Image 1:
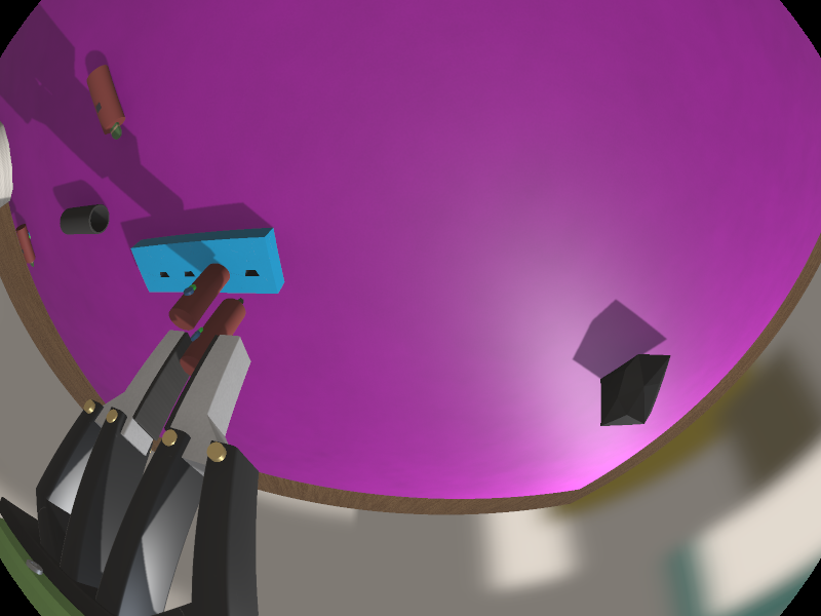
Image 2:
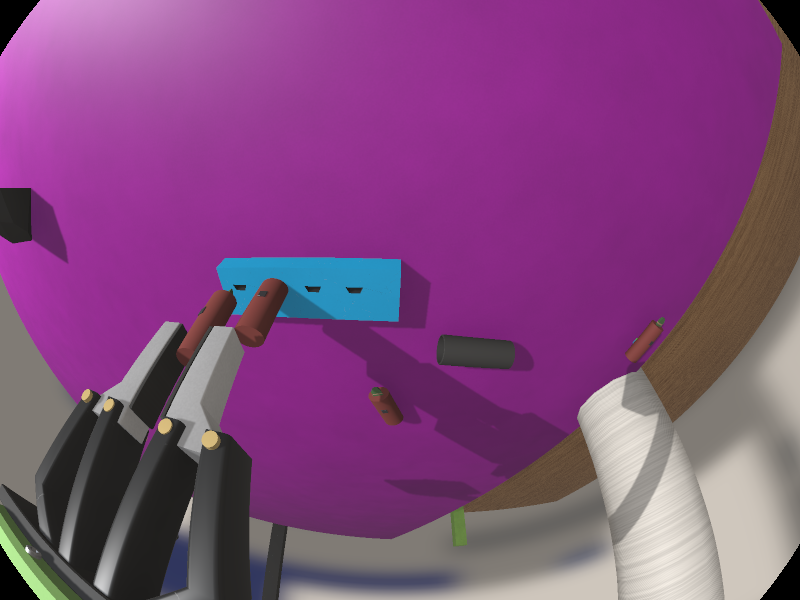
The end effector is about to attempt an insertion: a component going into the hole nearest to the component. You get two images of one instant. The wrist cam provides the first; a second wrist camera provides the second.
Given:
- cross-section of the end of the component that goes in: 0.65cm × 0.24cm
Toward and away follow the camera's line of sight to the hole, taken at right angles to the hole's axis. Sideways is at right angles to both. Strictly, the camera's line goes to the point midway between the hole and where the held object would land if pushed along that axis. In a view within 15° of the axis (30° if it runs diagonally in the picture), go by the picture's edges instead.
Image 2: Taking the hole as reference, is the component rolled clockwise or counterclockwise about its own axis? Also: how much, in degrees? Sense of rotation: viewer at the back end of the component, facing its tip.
Counterclockwise, 29.2°

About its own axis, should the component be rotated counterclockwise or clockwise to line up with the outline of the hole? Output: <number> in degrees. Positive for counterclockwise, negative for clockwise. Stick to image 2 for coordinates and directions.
-29.2

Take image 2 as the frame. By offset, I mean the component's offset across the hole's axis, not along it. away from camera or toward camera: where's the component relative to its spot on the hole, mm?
toward camera, 6 mm

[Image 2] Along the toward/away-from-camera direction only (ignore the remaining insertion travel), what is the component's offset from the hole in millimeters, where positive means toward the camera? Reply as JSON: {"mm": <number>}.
{"mm": 6}
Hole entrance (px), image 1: [251, 273]
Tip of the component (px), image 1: [239, 300]
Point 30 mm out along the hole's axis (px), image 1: [220, 317]
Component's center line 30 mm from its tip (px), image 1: [205, 349]
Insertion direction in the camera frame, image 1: [0.00, -0.63, 0.78]
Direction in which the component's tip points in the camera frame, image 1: [0.02, -0.60, 0.80]
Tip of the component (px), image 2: [230, 291]
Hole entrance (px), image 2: [240, 287]
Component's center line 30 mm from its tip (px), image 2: [200, 340]
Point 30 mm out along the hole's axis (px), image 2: [211, 329]
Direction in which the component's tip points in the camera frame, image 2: [-0.03, -0.62, 0.78]
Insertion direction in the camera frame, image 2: [-0.01, -0.59, 0.80]
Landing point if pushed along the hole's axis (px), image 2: [241, 276]
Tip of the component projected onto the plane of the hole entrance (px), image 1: [250, 284]
